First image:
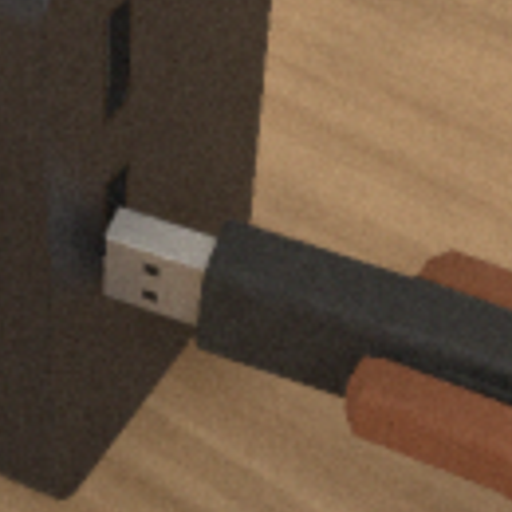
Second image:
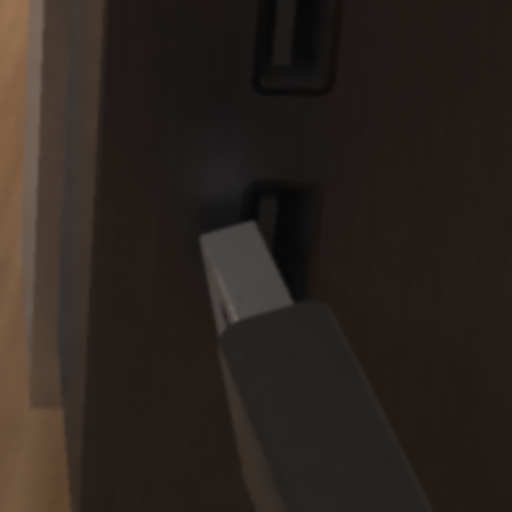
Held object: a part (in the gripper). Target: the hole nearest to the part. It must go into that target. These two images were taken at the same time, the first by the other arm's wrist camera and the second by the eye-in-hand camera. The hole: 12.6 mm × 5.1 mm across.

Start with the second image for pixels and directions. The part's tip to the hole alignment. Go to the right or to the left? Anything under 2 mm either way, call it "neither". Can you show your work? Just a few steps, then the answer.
Tip at (237, 283), hole at (277, 257)
Gap along the axis ≈ 1.2 mm
Pushed straight in, it lands at (234, 275)
Its miss has a component of 45.8 px to the left
Scale that way ≈ 12.7 px/mm
Offset = 45.8 / 12.7 = 3.6 mm
Answer: right
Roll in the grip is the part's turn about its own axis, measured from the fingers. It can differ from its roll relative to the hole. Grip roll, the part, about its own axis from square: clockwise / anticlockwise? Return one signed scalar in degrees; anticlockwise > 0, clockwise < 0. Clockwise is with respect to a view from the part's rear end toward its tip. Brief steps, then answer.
Across its tip, its midline runs from (209, 291) to (264, 276)
Square in the fingers, that would run from (209, 286) to (264, 281)
So it's rolled about 13° anticlockwise
Answer: 13
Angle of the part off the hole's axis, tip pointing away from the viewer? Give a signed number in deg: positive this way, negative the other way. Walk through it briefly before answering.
Tip at (237, 283)
20 mm back along its center line: (322, 478)
If it were straight, that would be at (280, 457)
The difference has a component of 33.0 px away from the viewer
At about 11.84 px/mm, that's 33.0 / 11.84 = 2.8 mm
Its rear end leans asin(2.8 / 20) = 8° that way, so its tip points toward the viewer
Answer: -8
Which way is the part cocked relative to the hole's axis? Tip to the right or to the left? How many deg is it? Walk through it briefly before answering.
Tip at (237, 283)
20 mm back along its center line: (322, 478)
If it were straight, that would be at (280, 457)
The difference has a component of 35.4 px to the right
At about 14.75 px/mm, that's 35.4 / 14.75 = 2.4 mm
Its rear end leans asin(2.4 / 20) = 7° that way, so its tip points to the left
Answer: left, 7°
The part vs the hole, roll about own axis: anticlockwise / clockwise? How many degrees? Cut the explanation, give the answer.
anticlockwise, 14°
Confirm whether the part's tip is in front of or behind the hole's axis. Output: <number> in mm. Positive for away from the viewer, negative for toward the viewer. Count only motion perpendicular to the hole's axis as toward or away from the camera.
0.7
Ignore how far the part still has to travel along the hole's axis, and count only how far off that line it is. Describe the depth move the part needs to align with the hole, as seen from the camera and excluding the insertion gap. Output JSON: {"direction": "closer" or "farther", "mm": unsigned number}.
{"direction": "closer", "mm": 0.7}
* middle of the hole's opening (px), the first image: (115, 219)
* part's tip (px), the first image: (110, 251)
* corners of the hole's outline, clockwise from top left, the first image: (126, 163), (125, 249), (104, 274), (104, 188)
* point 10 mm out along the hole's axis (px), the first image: (193, 248)
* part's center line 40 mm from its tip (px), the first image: (450, 363)
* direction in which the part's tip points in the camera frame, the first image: [-0.93, -0.33, 0.13]
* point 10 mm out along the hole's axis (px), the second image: (300, 335)
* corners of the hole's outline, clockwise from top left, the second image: (251, 187), (316, 188), (302, 324), (239, 323)
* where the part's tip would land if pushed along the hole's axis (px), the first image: (101, 248)
